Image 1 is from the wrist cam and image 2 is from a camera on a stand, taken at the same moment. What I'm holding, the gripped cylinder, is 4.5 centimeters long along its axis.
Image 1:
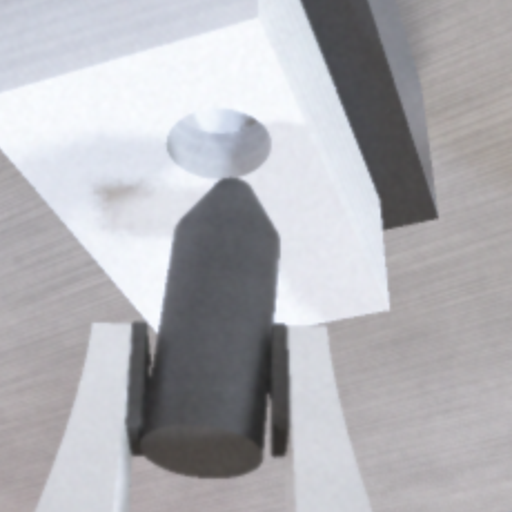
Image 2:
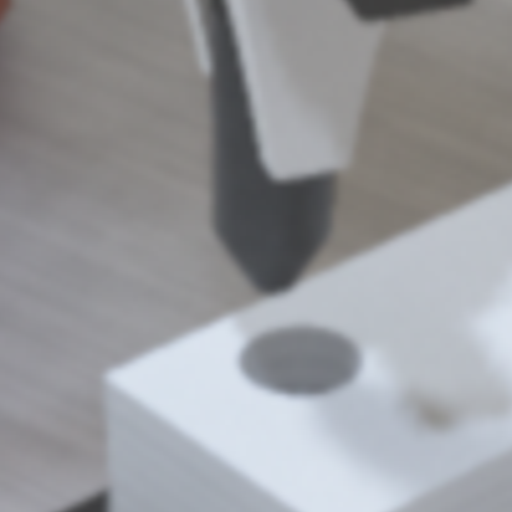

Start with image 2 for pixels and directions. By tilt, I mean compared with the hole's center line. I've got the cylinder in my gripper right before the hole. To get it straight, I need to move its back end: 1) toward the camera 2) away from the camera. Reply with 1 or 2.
2

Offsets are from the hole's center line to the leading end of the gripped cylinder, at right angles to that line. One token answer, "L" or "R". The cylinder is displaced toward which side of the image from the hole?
L

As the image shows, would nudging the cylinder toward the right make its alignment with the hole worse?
No

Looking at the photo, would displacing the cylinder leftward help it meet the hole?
No

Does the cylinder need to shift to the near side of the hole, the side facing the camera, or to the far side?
near
